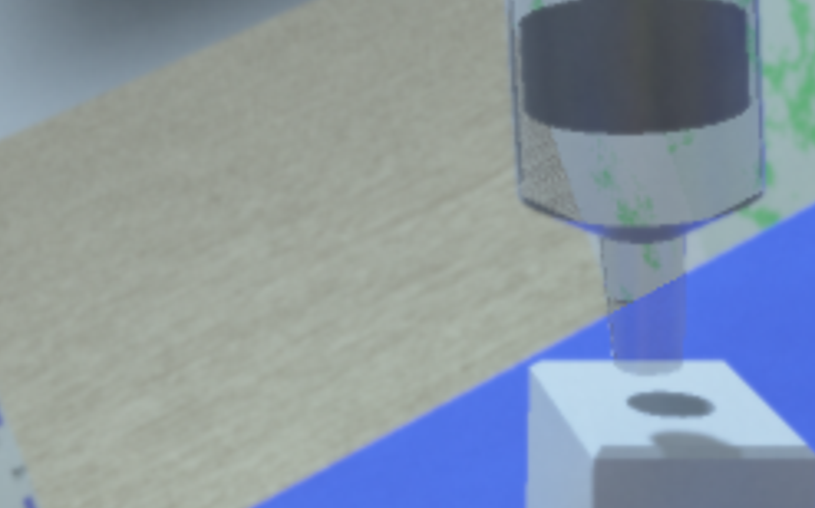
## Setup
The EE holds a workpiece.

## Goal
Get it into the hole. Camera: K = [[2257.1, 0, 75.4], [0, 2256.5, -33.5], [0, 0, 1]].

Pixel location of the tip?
(648, 362)
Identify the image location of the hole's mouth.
(670, 404)
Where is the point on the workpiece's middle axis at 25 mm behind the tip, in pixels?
(631, 11)
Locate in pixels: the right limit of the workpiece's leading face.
(683, 363)
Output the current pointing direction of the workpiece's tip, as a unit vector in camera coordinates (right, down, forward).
[0.09, 0.98, 0.19]
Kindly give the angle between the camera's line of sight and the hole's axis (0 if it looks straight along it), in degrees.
73°
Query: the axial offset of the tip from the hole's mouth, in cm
0.4 cm
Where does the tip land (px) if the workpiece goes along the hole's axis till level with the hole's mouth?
(646, 425)
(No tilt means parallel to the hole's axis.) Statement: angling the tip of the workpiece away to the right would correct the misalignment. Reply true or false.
false
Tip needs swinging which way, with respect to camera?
Toward the camera.
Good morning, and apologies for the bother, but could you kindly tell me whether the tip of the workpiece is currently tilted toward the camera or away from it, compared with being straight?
Away
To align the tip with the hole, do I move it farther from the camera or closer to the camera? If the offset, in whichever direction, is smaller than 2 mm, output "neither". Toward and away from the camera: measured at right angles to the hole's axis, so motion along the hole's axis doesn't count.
farther
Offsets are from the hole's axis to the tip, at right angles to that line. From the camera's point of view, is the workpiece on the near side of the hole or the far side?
The near side.
